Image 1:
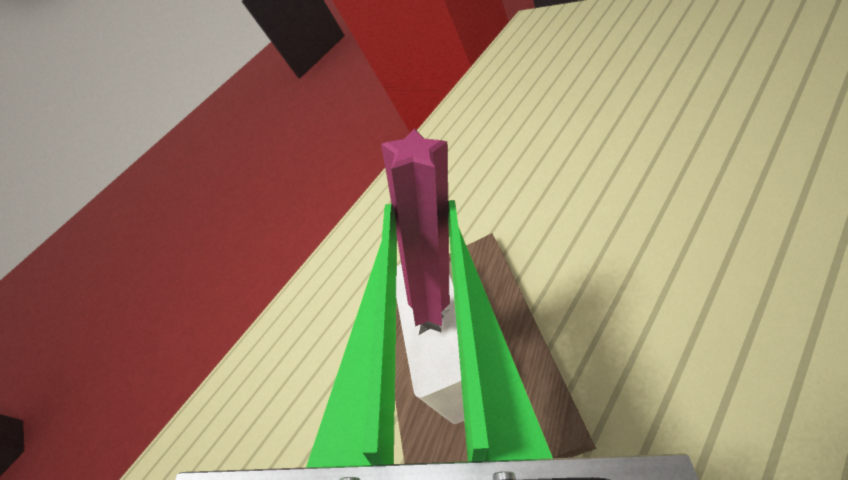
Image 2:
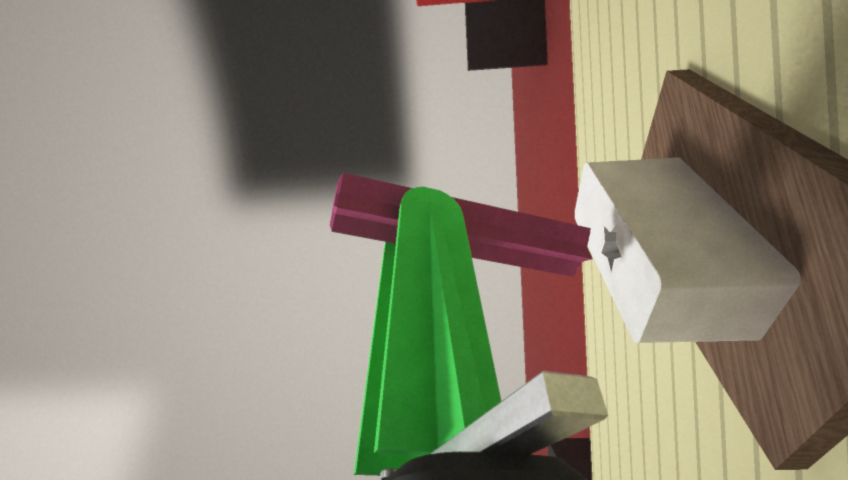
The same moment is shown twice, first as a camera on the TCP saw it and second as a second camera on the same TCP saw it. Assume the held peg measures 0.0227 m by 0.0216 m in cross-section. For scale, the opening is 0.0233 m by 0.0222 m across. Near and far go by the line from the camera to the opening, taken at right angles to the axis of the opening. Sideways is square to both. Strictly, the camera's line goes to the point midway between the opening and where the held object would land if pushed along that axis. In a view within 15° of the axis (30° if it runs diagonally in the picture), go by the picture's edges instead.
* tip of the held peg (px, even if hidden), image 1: [428, 311]
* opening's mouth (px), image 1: [431, 318]
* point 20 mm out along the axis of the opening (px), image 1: [415, 301]
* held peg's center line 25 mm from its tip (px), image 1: [426, 285]
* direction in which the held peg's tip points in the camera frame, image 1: [0.06, 0.65, 0.76]
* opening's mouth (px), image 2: [610, 246]
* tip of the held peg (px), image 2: [579, 250]
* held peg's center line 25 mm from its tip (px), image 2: [529, 240]
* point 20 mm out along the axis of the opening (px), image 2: [566, 248]
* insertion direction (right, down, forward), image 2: [1.00, -0.04, -0.07]
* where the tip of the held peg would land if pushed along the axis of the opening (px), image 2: [618, 249]
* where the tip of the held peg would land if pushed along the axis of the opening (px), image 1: [441, 325]
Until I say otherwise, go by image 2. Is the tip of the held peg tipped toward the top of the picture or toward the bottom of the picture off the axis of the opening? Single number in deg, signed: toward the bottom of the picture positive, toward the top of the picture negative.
12
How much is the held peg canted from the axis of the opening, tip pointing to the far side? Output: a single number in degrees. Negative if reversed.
19
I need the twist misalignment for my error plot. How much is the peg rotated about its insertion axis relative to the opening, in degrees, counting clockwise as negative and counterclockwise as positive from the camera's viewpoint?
5°
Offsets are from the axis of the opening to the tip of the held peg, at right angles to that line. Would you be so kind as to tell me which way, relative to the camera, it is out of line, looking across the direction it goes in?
Toward the camera
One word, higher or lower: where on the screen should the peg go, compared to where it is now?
higher
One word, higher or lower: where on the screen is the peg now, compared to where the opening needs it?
lower
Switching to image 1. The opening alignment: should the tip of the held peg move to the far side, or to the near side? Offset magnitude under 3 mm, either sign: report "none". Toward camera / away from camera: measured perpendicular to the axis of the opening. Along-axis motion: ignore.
far side
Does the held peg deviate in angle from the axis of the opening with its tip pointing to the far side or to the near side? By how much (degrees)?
far side, 14°
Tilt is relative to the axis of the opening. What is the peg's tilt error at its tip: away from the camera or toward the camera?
The tip is off by 14° away from the camera.
